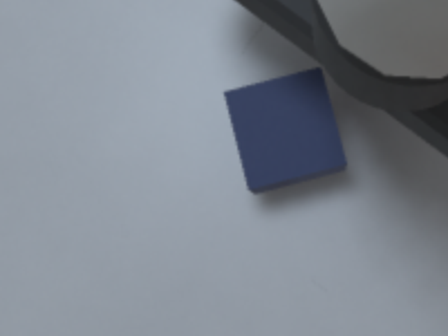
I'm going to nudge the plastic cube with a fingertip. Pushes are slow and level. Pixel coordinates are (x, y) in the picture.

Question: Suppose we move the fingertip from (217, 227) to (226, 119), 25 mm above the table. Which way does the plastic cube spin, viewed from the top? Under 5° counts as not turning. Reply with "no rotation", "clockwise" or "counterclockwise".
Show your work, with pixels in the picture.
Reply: In the picture, it goes mostly up.
The center of mass is at (286, 132).
The push's line passes left of the center of mass.
Pushing up, left of the center of mass, turns it clockwise.
Answer: clockwise
